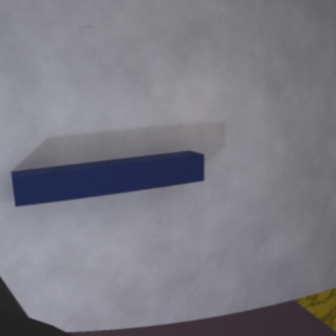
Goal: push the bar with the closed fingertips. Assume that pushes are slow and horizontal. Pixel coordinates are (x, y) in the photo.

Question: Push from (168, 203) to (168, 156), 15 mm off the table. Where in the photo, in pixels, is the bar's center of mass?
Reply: (112, 176)

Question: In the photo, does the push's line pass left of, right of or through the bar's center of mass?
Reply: Right of it

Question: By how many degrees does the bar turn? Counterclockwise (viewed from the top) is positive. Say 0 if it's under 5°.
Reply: 18
